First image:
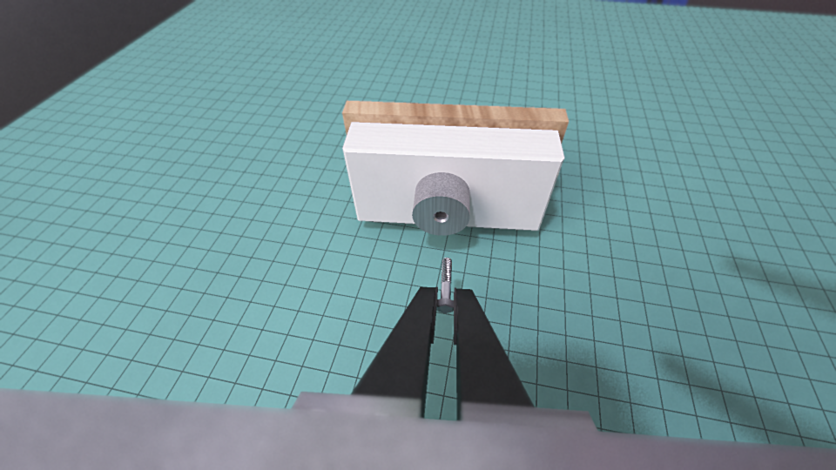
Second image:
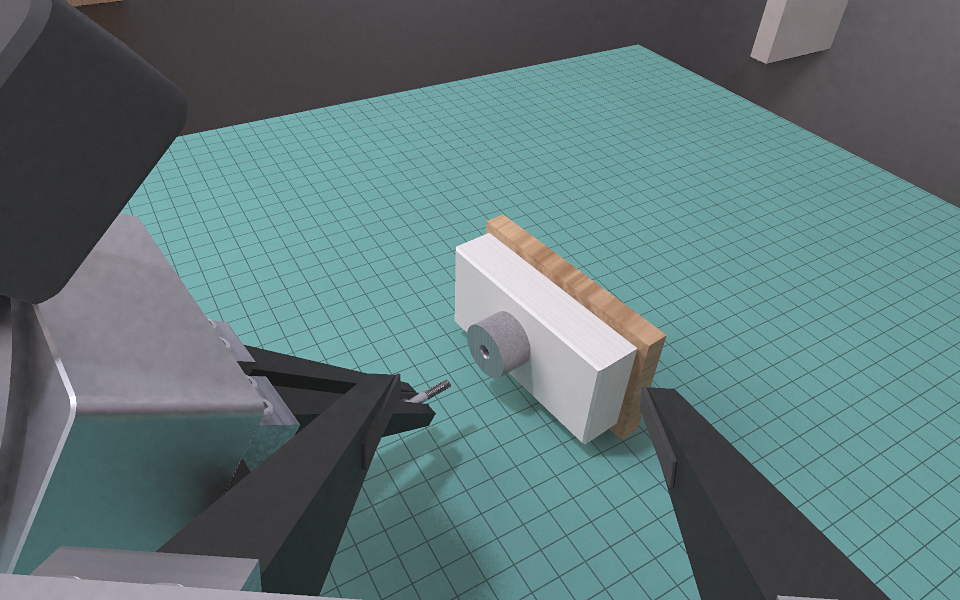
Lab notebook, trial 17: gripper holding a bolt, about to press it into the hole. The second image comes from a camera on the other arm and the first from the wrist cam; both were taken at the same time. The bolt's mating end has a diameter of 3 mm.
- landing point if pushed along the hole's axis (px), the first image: [449, 221]
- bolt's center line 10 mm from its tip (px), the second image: [421, 398]
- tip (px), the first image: [447, 260]
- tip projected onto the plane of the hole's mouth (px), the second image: [489, 360]
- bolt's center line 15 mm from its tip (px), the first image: [445, 304]
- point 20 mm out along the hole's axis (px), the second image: [432, 379]
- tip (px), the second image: [448, 383]
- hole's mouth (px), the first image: [440, 217]
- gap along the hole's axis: 16 mm
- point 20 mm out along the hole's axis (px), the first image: [437, 267]
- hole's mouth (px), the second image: [484, 351]
